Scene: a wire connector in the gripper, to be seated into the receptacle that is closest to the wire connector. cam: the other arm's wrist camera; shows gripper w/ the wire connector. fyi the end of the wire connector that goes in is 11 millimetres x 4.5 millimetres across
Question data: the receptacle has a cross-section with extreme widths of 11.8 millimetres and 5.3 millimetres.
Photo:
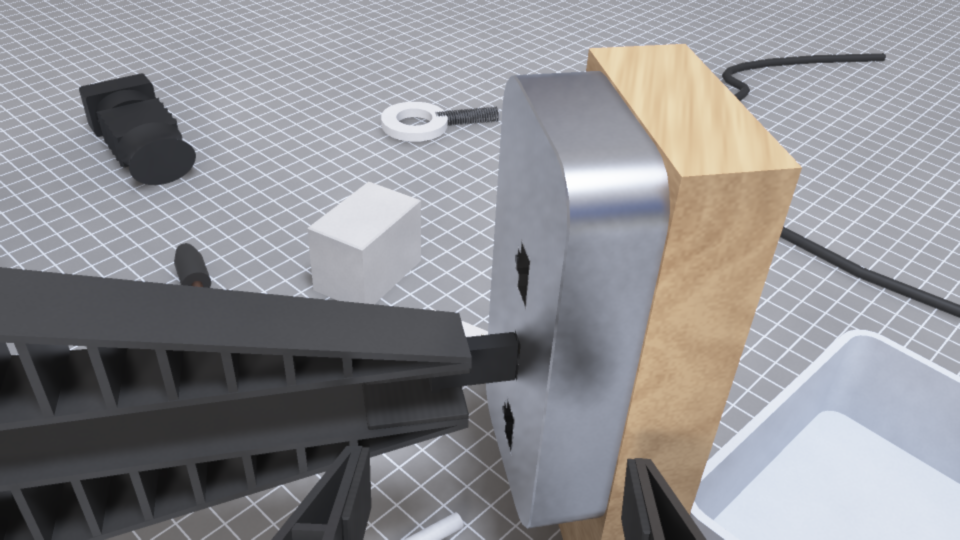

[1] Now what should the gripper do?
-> It's lined up and straight, so guide it straight in.
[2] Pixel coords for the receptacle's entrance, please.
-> [516, 355]
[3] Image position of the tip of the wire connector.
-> [515, 356]
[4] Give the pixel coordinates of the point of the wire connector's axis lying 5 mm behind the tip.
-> [494, 358]
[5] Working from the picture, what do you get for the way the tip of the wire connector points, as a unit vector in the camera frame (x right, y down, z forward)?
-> [0.98, -0.09, 0.18]
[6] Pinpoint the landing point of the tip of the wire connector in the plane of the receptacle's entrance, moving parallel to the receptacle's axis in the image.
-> [516, 355]
